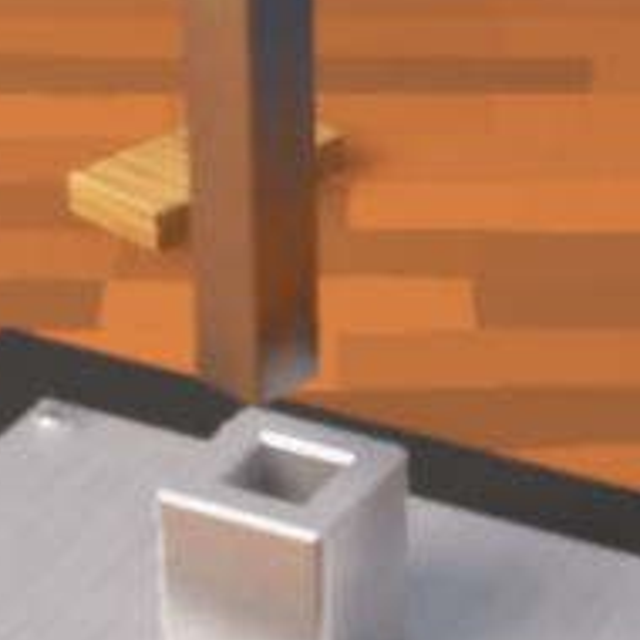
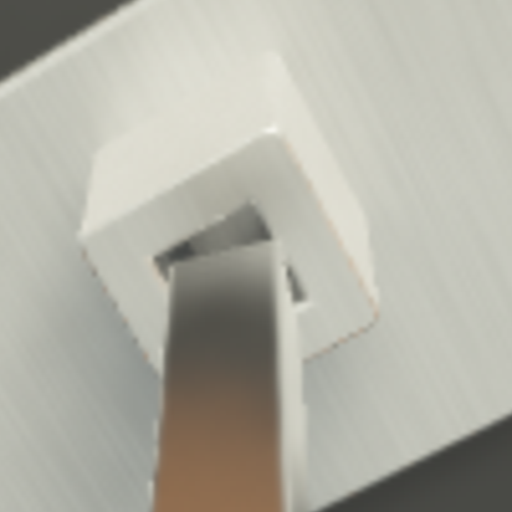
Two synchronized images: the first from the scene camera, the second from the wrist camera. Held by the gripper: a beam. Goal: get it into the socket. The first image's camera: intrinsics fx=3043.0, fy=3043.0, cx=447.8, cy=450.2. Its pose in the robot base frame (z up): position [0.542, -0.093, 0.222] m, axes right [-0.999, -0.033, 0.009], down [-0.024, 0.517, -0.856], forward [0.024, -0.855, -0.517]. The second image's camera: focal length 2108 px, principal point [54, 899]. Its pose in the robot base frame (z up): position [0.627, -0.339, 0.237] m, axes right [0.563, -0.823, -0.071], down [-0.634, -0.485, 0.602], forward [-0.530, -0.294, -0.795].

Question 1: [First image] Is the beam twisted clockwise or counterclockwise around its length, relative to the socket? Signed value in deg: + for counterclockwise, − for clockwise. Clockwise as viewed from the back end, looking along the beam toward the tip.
-16.9
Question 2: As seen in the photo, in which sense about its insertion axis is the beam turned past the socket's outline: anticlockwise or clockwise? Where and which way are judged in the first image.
clockwise
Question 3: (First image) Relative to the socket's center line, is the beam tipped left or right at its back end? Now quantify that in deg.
0.0°
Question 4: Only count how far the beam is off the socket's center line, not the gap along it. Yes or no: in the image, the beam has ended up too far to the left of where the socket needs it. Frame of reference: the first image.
Yes
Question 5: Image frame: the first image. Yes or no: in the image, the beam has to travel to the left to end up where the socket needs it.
No
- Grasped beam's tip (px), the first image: [258, 375]
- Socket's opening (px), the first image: [282, 469]
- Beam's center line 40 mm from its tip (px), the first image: [249, 37]
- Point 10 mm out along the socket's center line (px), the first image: [281, 391]
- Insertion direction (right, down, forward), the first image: [-0.01, 0.86, 0.52]
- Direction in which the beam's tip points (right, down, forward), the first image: [-0.01, 0.86, 0.52]
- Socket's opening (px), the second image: [229, 281]
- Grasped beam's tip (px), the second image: [234, 305]
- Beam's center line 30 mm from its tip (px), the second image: [233, 452]
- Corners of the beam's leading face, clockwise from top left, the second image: [166, 264], [279, 238], [301, 346], [191, 370]
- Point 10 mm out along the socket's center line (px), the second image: [228, 322]
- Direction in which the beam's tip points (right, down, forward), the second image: [0.07, -0.60, 0.80]
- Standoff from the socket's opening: 12.6 mm
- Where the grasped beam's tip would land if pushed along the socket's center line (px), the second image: [235, 254]
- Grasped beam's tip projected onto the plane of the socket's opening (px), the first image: [260, 474]
